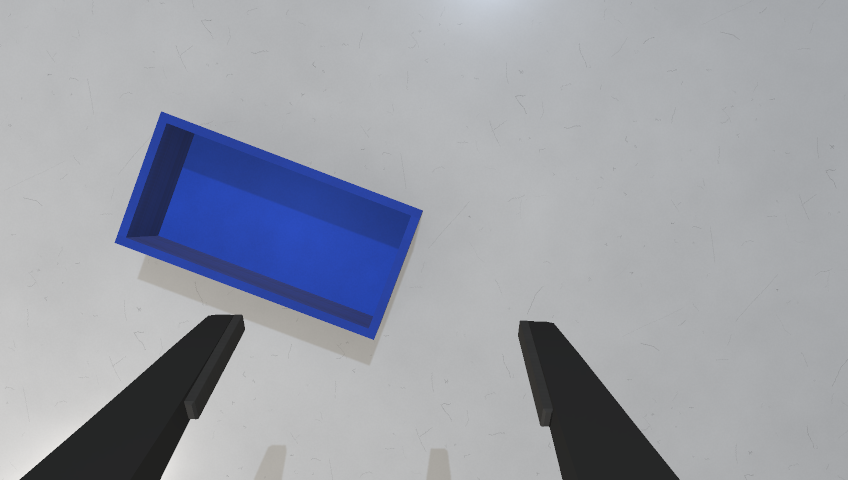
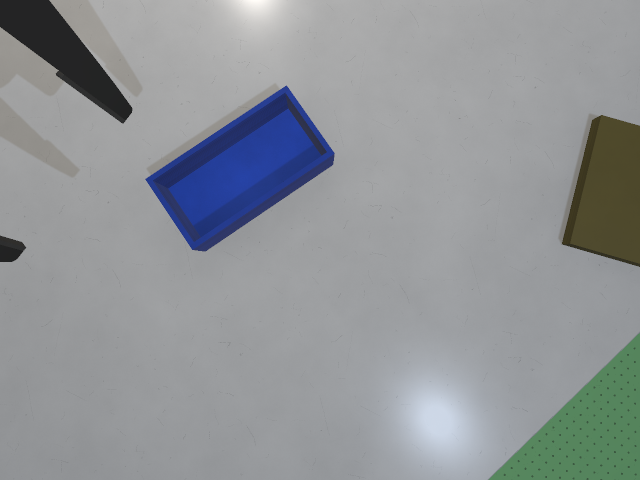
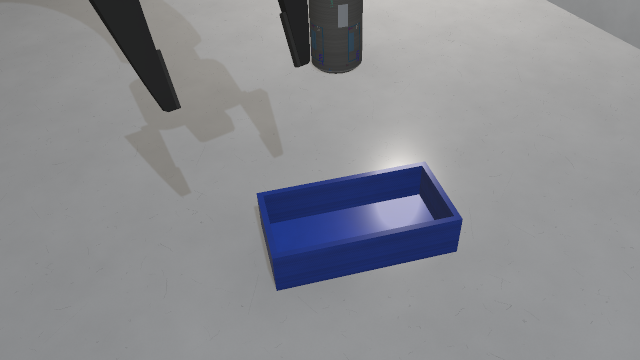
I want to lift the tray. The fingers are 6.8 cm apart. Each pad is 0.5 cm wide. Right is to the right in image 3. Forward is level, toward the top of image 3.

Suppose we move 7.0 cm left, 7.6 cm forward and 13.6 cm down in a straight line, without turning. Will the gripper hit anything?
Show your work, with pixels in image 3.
Path of the gripper's tip: (241, 86) to (186, 190)
Height above the table: 13.1 cm to -0.5 cm
After 16.4 cm, a finger hits the table at (144, 204).
Answer: Yes
